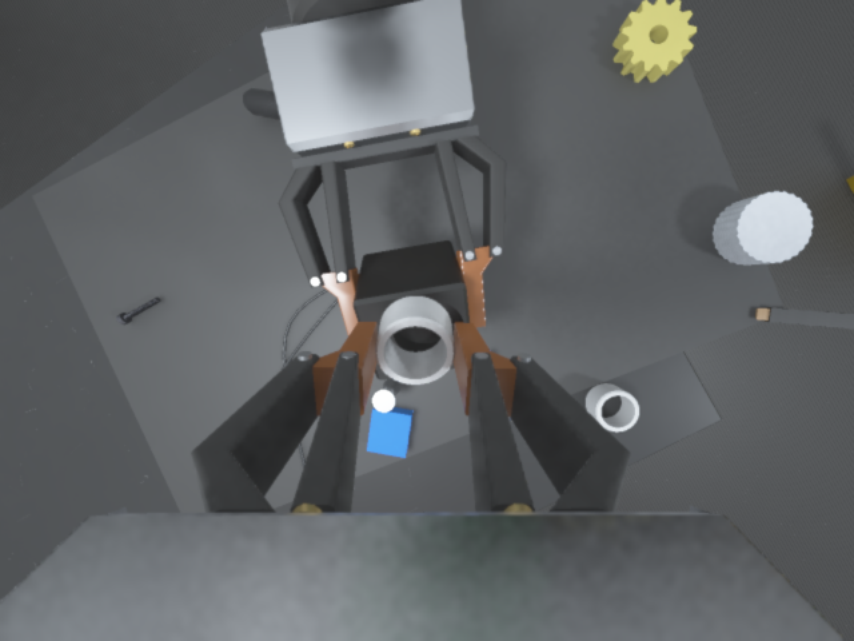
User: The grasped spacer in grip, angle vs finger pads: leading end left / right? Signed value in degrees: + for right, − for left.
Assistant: 0
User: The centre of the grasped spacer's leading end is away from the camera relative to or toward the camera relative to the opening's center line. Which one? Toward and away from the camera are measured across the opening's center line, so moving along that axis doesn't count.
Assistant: toward
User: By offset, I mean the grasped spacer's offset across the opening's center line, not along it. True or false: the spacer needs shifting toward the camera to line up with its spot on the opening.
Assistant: False
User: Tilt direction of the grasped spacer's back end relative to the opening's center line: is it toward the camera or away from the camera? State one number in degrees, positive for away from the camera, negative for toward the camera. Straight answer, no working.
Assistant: -8
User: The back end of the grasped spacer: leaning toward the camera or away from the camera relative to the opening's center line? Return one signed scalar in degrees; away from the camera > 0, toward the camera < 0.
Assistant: -8
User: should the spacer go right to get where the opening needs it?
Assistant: yes
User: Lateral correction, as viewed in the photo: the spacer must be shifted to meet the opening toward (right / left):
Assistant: Right
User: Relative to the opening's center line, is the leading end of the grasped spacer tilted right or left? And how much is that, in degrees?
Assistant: right, 2°
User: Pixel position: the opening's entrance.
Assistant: (428, 330)
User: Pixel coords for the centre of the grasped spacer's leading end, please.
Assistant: (415, 328)
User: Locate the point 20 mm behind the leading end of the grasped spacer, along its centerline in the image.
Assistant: (415, 350)
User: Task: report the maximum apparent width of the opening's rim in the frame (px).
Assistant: 72 px
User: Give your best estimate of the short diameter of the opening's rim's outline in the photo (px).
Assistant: 57 px
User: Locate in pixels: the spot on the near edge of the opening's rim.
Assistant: (426, 300)
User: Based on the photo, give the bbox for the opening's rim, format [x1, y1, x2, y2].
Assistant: [392, 300, 464, 357]
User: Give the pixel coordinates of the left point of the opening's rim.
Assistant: (392, 334)
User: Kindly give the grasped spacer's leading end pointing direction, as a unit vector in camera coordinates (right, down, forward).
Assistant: [-0.01, -0.45, 0.89]
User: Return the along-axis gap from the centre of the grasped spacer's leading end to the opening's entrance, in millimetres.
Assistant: 13 mm
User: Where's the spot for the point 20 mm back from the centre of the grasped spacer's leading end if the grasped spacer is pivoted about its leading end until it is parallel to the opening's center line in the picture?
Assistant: (417, 355)
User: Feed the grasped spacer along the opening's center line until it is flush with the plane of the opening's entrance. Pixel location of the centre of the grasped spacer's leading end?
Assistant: (414, 314)
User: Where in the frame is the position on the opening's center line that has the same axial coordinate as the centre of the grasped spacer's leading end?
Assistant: (430, 345)
